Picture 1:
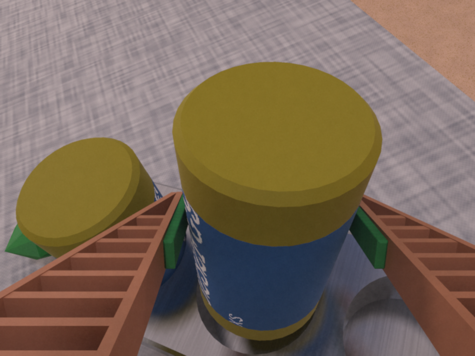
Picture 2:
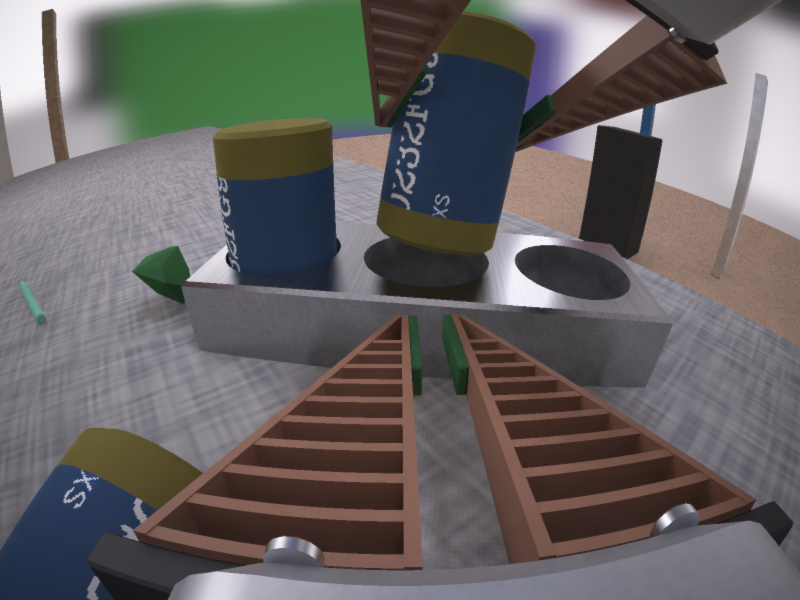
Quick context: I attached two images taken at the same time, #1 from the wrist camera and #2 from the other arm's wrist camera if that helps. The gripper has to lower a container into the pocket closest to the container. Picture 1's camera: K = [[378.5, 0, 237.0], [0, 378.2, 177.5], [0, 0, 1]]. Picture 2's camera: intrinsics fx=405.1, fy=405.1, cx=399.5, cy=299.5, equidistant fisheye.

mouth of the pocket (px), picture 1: [255, 287]
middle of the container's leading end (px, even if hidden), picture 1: [259, 280]
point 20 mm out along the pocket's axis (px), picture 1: [247, 268]
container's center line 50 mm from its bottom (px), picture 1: [267, 201]
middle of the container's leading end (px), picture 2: [434, 237]
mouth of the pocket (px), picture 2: [426, 256]
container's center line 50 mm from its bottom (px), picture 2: [460, 107]
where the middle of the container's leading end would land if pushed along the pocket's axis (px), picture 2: [432, 256]
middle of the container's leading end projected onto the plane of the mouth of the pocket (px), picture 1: [262, 287]
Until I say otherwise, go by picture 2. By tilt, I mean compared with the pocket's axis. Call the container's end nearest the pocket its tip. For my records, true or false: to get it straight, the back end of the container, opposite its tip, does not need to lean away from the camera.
True
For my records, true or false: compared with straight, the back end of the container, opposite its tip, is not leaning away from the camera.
False
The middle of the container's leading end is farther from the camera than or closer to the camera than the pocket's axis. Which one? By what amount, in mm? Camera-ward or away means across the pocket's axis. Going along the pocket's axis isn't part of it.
farther, 1.1 mm
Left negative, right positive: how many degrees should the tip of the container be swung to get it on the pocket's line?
8°
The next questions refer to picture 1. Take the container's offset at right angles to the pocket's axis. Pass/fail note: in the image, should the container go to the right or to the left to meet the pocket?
To the left
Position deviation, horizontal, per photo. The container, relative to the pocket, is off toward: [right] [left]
Right
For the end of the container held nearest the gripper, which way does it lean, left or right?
right
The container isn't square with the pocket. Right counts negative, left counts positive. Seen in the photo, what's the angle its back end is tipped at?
-11°
